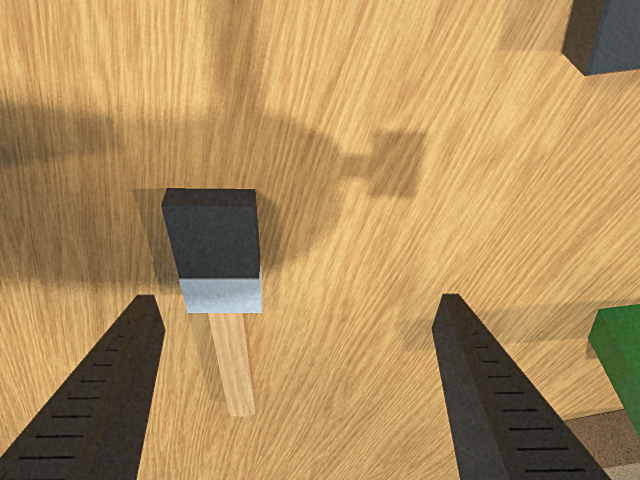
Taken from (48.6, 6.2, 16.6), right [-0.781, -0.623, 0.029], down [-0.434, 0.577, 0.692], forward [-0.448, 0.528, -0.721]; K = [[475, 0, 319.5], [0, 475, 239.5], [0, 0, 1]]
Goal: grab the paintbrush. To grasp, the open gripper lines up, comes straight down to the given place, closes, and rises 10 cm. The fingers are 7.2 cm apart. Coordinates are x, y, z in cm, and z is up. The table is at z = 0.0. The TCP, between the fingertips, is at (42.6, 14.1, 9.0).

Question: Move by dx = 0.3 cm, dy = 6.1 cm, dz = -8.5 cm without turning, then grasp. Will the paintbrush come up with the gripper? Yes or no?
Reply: Yes
